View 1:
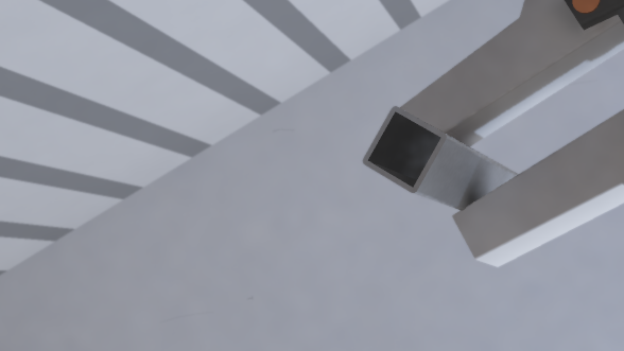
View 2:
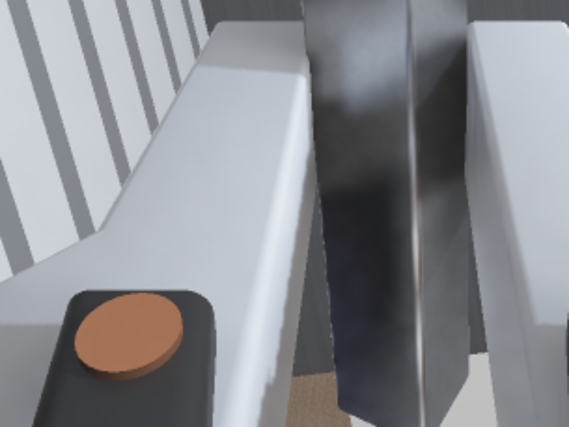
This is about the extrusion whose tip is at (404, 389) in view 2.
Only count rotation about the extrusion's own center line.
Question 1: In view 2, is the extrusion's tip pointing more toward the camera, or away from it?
away
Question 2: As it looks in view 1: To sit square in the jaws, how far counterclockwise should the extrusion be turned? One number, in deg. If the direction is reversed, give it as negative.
-29
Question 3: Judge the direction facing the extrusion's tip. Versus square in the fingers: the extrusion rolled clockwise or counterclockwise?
counterclockwise
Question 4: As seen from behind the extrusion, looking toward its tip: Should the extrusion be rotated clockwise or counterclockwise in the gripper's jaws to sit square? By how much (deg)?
29 degrees counterclockwise
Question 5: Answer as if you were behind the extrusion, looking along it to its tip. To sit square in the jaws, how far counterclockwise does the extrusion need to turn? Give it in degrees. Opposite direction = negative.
+29
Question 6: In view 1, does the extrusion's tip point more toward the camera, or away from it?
toward
